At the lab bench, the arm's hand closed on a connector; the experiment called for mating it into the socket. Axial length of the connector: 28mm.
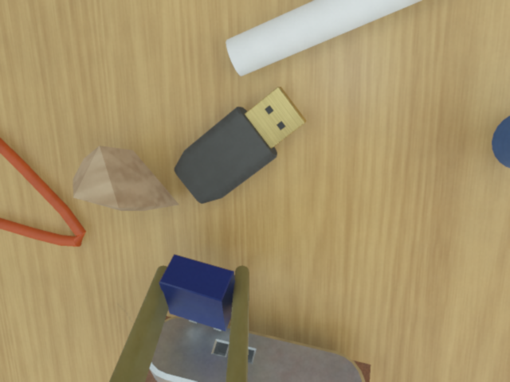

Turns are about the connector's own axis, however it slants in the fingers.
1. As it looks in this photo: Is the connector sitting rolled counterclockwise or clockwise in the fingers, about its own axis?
Clockwise

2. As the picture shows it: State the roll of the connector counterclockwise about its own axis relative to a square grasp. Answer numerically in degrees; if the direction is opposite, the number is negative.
-18

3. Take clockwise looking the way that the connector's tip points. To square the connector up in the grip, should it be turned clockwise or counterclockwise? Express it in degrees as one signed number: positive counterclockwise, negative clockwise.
+18

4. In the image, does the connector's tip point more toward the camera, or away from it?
Away

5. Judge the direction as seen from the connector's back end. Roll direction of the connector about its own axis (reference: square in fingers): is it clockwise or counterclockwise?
Clockwise
